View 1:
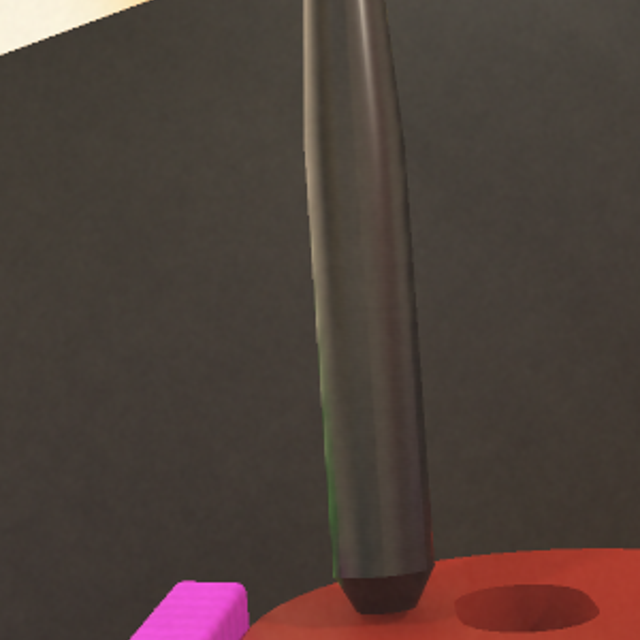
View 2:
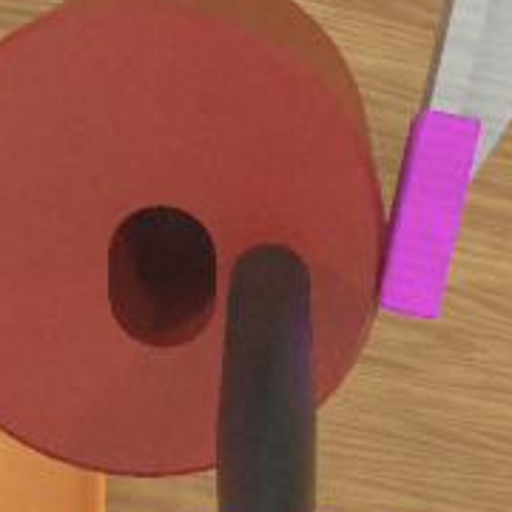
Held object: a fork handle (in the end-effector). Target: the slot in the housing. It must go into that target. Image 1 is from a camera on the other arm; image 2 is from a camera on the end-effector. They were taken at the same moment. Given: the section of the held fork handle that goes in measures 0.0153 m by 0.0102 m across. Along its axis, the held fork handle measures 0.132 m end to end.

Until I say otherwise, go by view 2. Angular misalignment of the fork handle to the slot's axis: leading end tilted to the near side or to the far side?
Near side

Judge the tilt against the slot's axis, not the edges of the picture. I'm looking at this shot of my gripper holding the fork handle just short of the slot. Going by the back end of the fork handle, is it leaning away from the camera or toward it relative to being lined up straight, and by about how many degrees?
Away from the camera, 5°

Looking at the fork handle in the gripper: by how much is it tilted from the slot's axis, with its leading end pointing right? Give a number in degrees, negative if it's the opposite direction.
-2

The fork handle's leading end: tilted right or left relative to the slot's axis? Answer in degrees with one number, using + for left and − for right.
2
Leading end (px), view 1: (386, 606)
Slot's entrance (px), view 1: (525, 606)
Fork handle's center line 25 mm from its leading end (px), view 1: (369, 362)
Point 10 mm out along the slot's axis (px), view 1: (520, 510)
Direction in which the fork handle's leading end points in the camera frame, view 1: [0.08, 1.00, -0.05]
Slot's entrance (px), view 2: (162, 277)
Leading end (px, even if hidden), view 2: (269, 288)
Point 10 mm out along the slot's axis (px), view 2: (154, 299)
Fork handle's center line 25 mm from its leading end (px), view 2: (268, 367)
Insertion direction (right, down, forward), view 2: [0.08, -0.24, 0.97]
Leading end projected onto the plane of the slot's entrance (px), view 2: (270, 286)
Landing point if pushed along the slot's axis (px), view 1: (386, 614)
